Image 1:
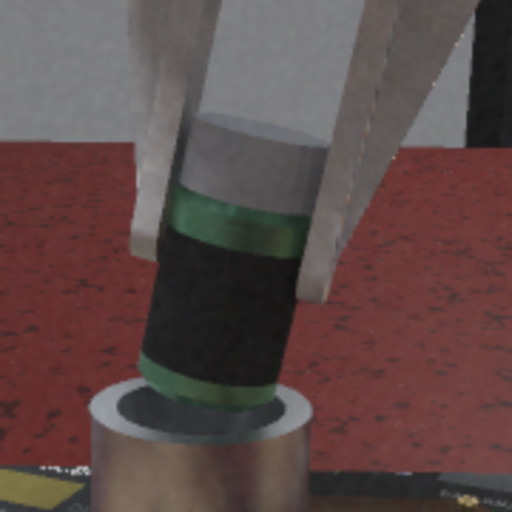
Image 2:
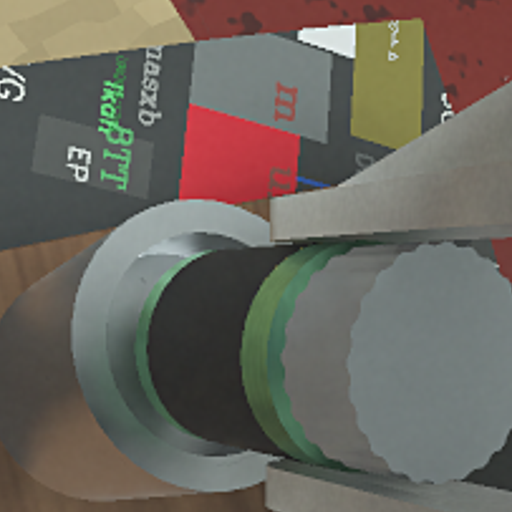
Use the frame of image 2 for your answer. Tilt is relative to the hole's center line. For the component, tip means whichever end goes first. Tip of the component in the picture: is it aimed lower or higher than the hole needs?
higher
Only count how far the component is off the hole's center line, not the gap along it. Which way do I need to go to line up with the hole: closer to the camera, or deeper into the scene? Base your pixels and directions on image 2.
Deeper into the scene.
